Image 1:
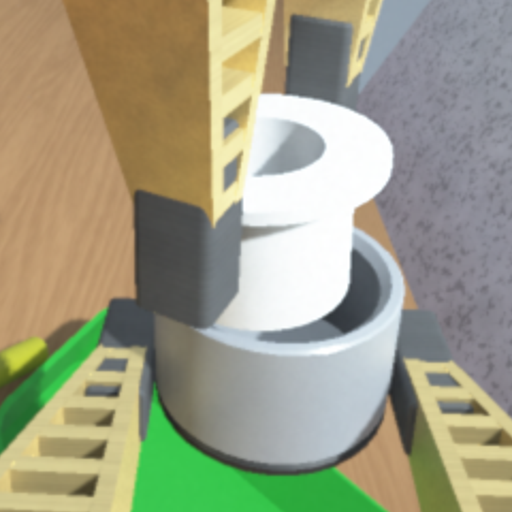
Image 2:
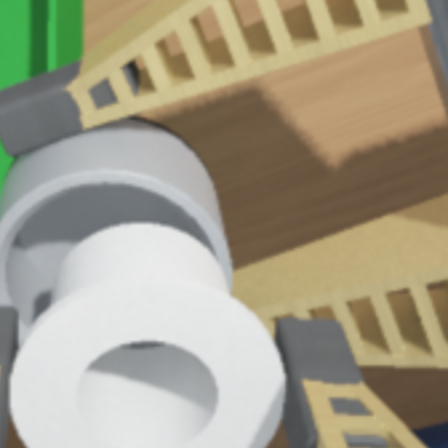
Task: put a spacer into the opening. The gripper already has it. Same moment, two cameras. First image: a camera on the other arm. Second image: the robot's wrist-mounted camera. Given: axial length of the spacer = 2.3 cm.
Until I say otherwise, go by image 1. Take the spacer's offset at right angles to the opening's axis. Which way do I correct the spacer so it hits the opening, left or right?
right

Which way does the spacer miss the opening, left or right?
left

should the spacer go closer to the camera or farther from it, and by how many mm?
farther from the camera, 4.5 mm

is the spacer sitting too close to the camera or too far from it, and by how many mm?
too close to the camera, 4.5 mm

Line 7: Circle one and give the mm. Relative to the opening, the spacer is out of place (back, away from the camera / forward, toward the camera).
Forward, toward the camera, 4.5 mm

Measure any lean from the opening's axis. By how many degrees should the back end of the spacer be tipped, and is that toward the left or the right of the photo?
3°, toward the right.

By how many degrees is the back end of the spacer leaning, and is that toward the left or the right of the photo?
3°, toward the left.
